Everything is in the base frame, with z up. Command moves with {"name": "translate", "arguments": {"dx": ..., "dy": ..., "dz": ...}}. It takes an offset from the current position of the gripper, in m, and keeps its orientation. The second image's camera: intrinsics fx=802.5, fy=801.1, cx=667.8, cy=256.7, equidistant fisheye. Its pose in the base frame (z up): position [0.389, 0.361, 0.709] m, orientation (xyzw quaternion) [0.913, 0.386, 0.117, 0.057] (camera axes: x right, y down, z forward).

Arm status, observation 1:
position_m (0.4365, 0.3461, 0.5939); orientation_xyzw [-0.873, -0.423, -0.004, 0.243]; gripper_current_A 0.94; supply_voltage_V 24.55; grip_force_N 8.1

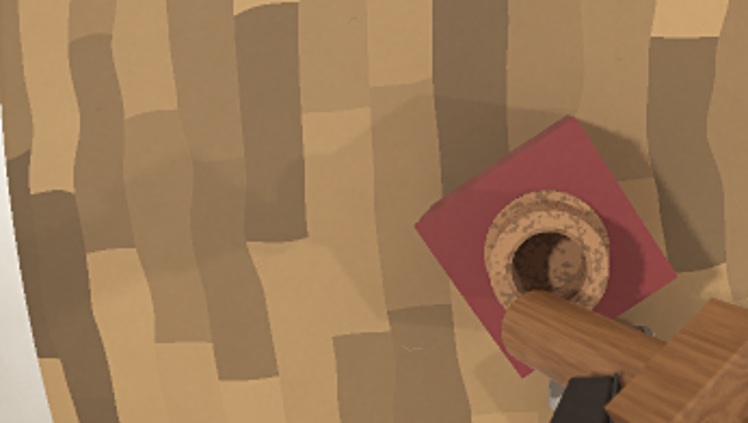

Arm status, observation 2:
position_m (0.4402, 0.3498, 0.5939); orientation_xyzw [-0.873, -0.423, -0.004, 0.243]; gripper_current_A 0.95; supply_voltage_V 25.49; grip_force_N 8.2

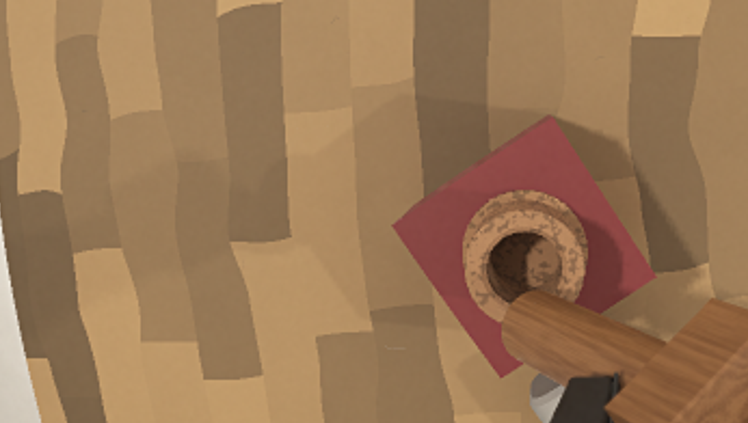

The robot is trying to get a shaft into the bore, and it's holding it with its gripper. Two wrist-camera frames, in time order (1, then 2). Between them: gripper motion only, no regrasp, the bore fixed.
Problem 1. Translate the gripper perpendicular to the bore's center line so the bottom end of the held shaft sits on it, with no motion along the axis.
{"name": "translate", "arguments": {"dx": -0.0072, "dy": 0.0057, "dz": 0.0000}}
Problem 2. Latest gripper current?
0.95 A
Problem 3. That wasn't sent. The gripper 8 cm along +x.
{"name": "translate", "arguments": {"dx": 0.0800, "dy": 0.0000, "dz": 0.0000}}
